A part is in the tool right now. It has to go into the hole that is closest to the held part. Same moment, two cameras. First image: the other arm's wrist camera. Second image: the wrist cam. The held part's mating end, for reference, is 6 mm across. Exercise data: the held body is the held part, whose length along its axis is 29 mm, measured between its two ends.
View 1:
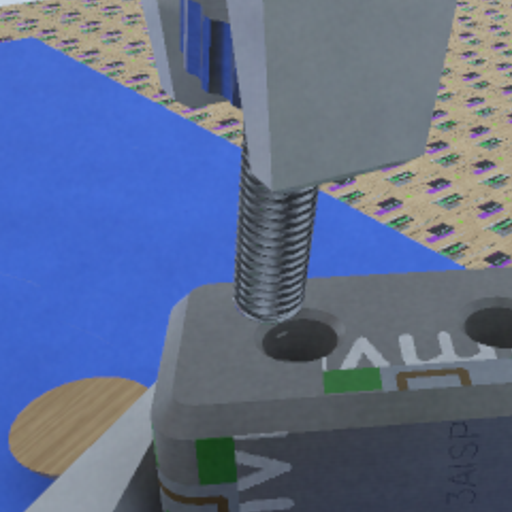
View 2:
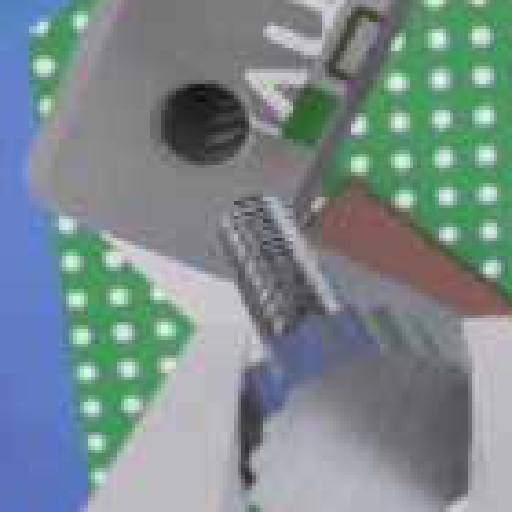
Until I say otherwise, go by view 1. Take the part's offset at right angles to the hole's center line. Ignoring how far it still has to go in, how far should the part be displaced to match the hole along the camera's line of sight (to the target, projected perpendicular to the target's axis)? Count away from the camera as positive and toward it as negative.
+5.9 mm
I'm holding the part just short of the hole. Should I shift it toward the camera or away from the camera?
I should shift it away from the camera.
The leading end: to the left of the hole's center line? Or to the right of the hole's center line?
Left
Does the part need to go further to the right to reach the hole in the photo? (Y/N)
Y
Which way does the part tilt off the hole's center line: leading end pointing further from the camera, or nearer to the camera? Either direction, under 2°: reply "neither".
Further
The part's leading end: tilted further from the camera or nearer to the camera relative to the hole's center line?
Further
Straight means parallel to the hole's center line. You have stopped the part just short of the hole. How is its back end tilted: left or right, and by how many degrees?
Right, 6.2°
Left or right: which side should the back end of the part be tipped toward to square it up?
Left
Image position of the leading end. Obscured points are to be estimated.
(268, 298)
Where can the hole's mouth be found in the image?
(300, 334)
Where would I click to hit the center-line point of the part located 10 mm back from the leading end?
(277, 210)
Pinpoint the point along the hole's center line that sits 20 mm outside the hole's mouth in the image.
(291, 136)
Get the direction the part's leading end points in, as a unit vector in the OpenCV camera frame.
[-0.17, 0.77, 0.62]
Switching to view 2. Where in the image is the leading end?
(254, 229)
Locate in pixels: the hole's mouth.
(203, 128)
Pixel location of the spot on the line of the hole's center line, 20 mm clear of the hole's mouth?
(174, 251)
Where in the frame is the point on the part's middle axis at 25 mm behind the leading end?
(348, 416)
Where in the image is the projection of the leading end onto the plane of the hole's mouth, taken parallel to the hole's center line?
(260, 181)
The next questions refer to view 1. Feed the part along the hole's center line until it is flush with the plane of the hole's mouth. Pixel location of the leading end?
(273, 376)
